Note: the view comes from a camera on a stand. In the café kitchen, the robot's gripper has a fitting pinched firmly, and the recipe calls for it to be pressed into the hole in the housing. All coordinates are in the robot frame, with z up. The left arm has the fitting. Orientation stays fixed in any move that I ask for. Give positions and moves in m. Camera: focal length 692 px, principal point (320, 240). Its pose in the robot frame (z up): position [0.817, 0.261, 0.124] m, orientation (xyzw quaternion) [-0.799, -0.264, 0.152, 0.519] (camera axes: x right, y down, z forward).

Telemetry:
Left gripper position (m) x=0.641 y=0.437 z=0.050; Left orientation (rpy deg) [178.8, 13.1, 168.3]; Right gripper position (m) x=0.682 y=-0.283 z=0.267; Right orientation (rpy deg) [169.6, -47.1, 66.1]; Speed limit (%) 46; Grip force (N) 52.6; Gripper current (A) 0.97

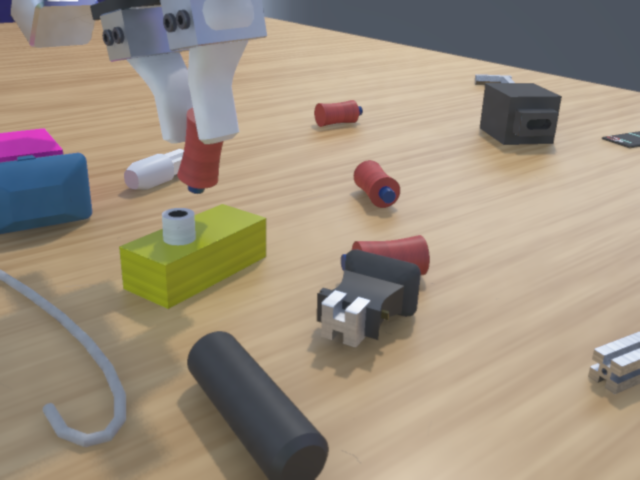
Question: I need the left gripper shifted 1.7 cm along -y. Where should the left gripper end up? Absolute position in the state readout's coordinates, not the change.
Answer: x=0.641 y=0.420 z=0.050
